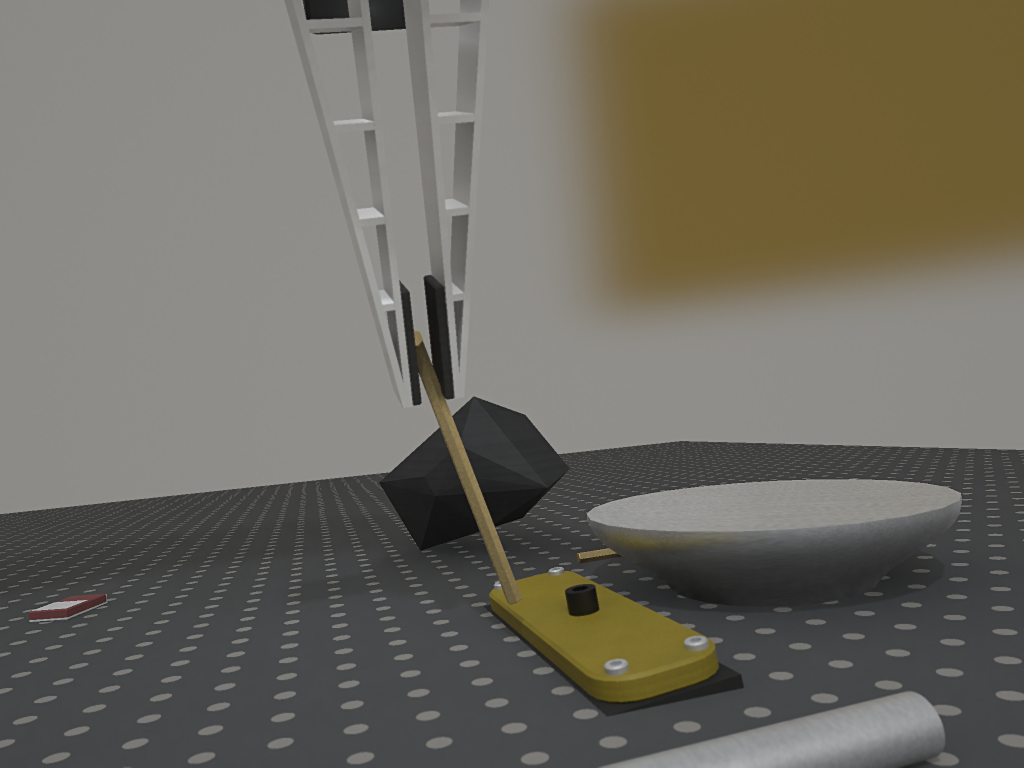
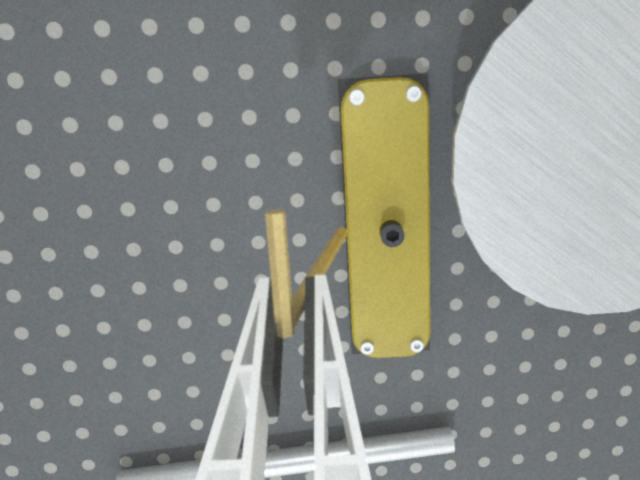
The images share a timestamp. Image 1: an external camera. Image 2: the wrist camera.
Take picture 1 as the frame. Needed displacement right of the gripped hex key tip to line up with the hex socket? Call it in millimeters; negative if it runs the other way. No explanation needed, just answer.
18

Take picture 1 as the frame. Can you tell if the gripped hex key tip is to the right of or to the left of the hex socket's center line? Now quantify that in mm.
18 mm left

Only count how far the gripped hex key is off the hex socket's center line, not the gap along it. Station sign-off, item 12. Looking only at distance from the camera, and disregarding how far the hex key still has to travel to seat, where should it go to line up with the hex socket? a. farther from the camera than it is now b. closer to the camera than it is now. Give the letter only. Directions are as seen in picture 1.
a

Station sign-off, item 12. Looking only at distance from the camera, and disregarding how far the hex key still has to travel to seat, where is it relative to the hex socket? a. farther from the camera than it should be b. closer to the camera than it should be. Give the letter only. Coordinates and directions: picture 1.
b

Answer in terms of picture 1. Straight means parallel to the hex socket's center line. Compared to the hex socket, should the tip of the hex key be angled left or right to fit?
Left.

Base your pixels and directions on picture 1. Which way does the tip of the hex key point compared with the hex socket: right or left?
Right

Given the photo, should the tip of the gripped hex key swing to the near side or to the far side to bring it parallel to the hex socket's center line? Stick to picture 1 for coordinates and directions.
near side

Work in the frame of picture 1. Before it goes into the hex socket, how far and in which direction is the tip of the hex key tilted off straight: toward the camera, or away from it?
3° away from the camera
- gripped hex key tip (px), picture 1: x=515, y=601
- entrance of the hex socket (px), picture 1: x=580, y=588
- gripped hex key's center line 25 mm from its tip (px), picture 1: x=481, y=515
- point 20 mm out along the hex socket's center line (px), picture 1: x=566, y=516
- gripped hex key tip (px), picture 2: x=341, y=232
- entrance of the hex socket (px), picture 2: x=392, y=236
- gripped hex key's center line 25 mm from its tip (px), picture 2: x=328, y=254
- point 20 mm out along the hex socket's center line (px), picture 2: x=399, y=254
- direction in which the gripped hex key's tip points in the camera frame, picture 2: [0.20, -0.29, 0.93]
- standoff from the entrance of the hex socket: 0 mm
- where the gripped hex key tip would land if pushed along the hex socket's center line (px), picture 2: x=341, y=231
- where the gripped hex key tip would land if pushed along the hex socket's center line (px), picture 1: x=515, y=602

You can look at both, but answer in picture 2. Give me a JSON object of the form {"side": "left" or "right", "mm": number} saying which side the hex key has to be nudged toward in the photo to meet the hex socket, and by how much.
{"side": "right", "mm": 17}

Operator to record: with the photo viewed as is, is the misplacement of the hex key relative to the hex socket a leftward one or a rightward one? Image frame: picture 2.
Leftward
